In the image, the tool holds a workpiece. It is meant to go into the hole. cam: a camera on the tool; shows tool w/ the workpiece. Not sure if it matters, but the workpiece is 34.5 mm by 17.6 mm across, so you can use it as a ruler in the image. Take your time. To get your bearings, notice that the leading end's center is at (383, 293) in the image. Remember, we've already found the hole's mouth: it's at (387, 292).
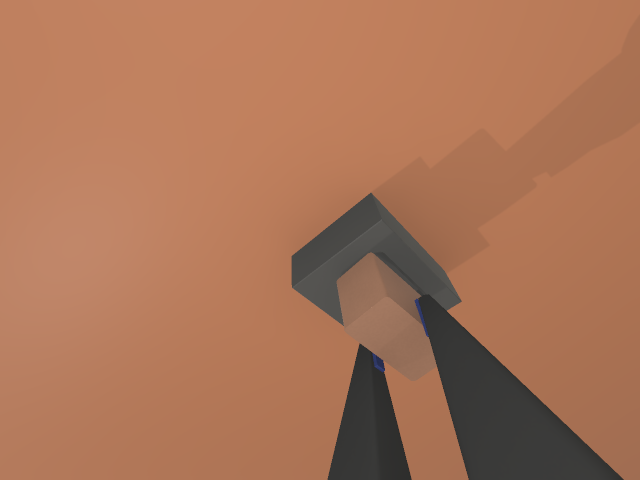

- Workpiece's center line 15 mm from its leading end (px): (393, 320)
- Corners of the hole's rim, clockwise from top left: (339, 281), (378, 252), (431, 302), (394, 326)
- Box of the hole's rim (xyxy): [339, 252, 431, 326]
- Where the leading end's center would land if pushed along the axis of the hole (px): (381, 287)
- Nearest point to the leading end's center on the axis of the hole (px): (389, 298)

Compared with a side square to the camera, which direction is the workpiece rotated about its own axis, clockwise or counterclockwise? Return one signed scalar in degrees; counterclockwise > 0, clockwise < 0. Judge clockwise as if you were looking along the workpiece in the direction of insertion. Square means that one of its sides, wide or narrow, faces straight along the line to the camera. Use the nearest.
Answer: 25
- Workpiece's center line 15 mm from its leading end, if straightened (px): (393, 323)

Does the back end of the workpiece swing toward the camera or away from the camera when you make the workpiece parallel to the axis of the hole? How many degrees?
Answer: 6 deg away

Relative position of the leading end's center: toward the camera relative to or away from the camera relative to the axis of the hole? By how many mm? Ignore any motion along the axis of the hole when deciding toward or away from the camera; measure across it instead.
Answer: 3.3 mm toward
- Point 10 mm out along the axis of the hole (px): (393, 311)

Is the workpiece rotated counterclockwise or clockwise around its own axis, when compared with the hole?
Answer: Counterclockwise

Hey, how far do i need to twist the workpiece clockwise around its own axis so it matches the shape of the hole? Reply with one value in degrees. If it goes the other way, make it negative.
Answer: 3
